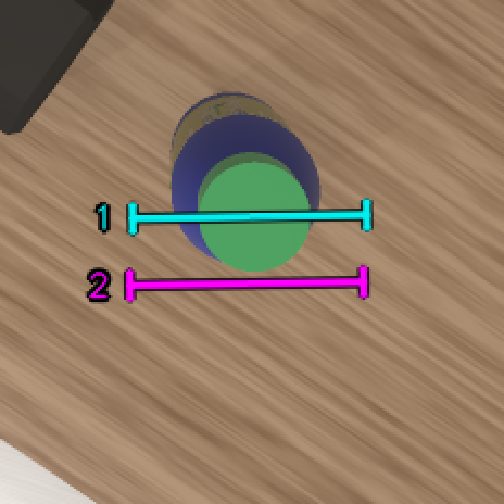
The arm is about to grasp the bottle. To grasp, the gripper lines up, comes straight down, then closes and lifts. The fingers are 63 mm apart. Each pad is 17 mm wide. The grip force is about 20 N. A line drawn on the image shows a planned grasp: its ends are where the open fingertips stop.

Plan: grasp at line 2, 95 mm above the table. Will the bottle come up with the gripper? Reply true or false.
false
